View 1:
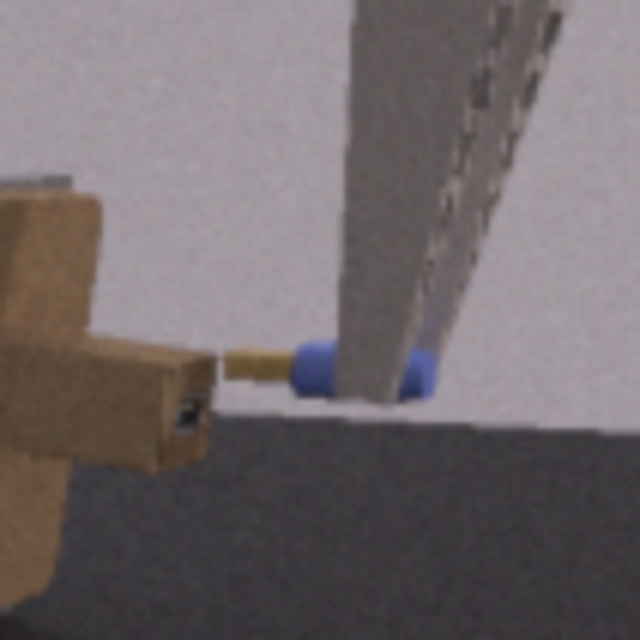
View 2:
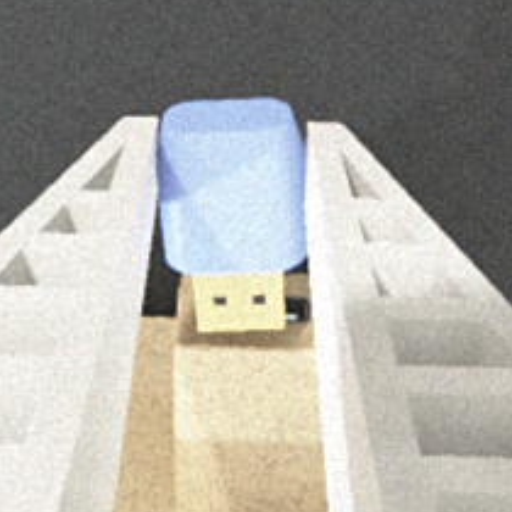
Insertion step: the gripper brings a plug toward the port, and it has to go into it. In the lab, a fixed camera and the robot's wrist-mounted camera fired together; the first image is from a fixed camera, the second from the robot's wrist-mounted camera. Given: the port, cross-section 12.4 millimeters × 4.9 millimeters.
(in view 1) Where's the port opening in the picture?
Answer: x=189, y=413
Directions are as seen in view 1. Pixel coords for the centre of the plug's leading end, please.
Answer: x=230, y=363
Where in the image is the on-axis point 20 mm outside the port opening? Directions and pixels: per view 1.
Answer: x=305, y=431
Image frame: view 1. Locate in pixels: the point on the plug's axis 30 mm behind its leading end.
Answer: x=409, y=376
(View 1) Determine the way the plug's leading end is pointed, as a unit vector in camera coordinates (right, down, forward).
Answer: [-1.00, -0.07, 0.05]
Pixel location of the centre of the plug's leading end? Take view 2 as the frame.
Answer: x=241, y=319
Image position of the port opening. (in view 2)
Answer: x=264, y=308
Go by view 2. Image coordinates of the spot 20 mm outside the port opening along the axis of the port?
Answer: x=270, y=194
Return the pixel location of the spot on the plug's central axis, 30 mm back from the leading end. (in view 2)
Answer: x=228, y=139
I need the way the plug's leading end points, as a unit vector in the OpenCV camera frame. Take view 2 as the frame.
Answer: [0.05, 0.83, 0.56]
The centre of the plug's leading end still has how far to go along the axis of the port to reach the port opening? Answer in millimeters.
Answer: 4.8 mm
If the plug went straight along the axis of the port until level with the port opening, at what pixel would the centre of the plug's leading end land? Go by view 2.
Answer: x=240, y=346
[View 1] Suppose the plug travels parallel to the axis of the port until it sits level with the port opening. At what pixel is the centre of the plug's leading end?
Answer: x=203, y=358
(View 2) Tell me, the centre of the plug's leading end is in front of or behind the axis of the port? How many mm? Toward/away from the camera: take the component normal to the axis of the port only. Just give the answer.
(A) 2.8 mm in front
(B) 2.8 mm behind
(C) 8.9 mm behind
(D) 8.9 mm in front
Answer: D
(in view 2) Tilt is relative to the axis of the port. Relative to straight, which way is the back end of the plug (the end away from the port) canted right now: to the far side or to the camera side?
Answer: Camera side
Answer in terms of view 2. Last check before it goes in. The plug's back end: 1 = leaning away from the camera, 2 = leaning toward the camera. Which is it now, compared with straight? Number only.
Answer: 2
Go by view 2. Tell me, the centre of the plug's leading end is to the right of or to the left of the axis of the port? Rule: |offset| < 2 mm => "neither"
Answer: left
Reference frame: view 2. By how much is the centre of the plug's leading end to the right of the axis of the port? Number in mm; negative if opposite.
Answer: -3.1
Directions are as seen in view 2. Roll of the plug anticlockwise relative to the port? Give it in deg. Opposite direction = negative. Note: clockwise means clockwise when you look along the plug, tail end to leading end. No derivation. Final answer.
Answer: 0
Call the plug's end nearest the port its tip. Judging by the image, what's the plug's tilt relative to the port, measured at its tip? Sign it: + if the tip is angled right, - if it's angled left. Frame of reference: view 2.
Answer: 5°
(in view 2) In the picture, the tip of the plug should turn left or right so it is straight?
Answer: left
